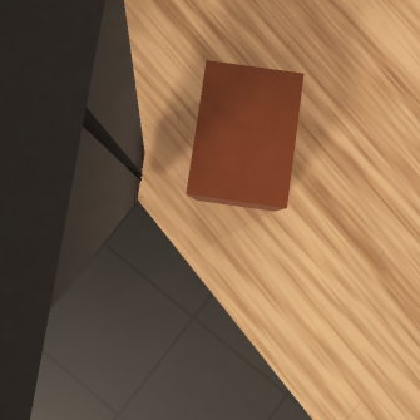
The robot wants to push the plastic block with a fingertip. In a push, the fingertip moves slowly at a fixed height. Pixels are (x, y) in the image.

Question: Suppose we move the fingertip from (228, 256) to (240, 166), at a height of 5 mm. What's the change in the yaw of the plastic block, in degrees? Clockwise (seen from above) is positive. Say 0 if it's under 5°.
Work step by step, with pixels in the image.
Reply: In the image, it goes mostly up.
The center of mass is at (244, 144). Projected to the push's height, it's at (243, 151).
The push's line passes through the center of mass.
Pushing up, through the center of mass, slides it with almost no turn.
Answer: 0
